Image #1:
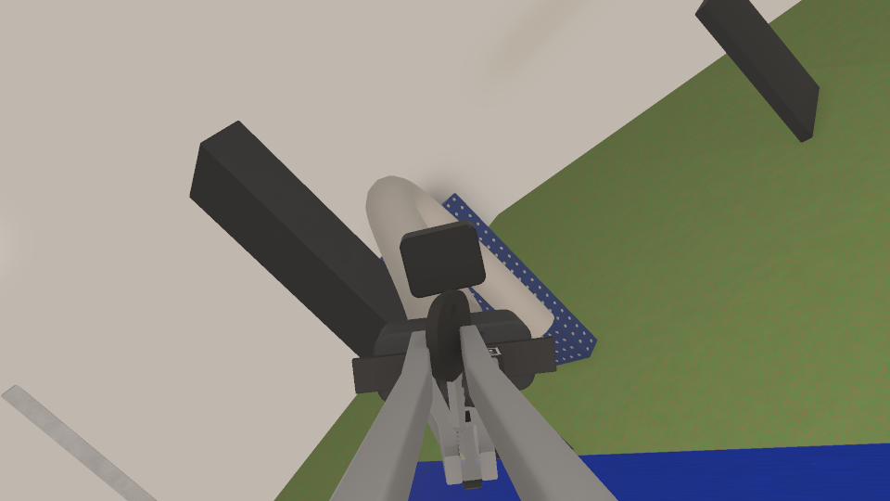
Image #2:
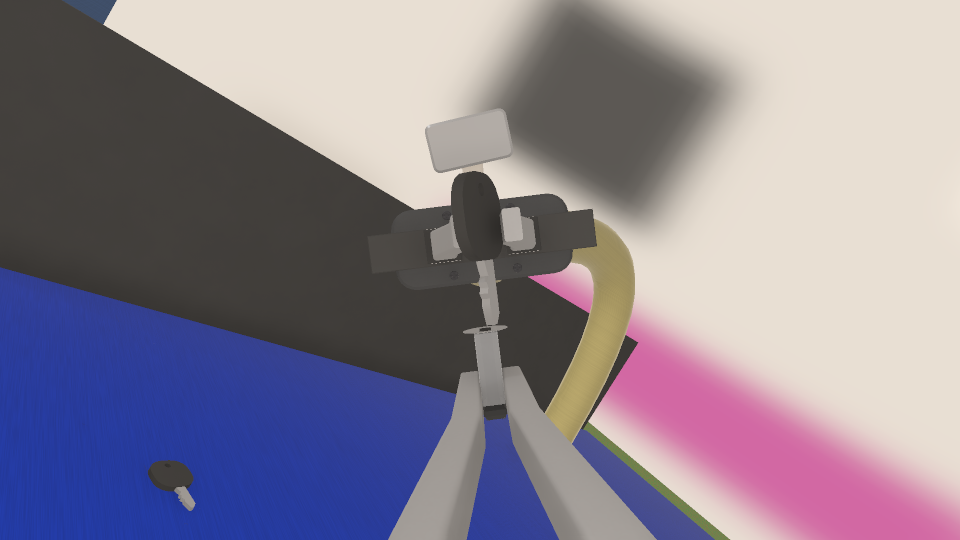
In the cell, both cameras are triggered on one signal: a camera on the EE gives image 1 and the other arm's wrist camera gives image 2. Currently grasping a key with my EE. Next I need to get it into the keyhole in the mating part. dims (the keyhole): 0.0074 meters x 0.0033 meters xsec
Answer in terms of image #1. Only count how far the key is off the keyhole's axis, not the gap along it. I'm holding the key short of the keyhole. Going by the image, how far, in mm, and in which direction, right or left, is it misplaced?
2.1 mm, left
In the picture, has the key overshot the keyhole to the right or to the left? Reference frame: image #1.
It has overshot to the left.
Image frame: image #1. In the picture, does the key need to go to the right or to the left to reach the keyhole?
It needs to go to the right.
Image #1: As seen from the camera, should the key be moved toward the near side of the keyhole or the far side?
far
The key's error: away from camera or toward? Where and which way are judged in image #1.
Toward the camera.
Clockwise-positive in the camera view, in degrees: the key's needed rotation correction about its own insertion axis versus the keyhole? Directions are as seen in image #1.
-26°
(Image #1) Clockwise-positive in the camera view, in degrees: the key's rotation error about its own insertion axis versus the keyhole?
26°
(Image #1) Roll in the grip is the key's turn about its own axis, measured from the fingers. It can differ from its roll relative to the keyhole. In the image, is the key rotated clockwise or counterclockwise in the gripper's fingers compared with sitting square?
clockwise
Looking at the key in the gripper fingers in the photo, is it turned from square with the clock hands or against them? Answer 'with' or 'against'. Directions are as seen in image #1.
with
